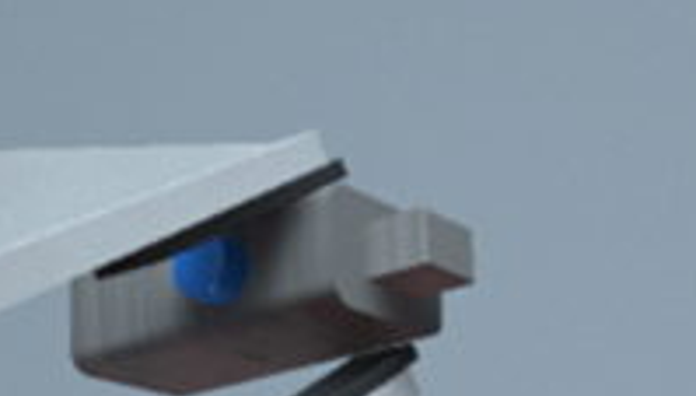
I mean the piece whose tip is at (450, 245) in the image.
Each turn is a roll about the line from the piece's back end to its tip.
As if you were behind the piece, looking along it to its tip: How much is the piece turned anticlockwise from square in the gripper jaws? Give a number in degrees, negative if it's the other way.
32

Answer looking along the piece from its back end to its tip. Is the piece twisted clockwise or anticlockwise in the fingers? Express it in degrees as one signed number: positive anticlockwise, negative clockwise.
32
